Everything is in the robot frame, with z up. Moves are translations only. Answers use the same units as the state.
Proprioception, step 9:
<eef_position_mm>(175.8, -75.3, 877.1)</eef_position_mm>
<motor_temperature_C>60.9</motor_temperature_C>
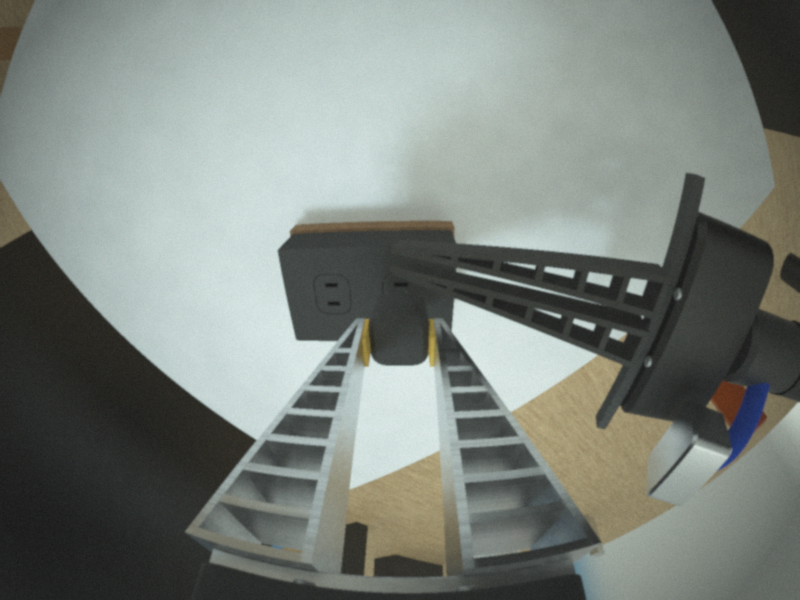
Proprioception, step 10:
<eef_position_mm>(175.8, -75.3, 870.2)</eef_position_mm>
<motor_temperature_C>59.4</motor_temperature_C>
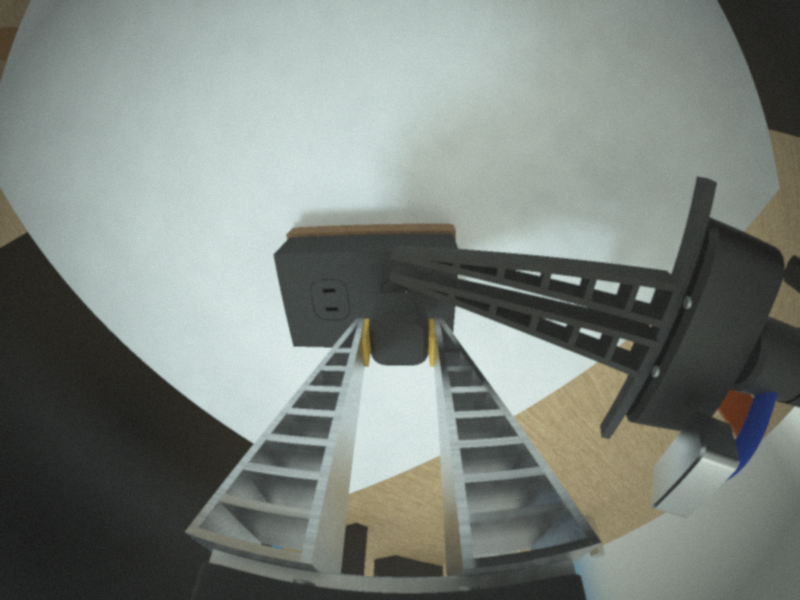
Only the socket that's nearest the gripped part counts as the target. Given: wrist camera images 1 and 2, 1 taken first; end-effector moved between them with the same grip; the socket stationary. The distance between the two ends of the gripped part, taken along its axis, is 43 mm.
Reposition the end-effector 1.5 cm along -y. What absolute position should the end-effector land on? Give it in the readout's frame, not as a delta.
(175.8, -90.3, 870.2)
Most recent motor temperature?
59.4 C
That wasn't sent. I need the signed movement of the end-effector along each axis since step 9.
(0.0, 0.0, -6.9)
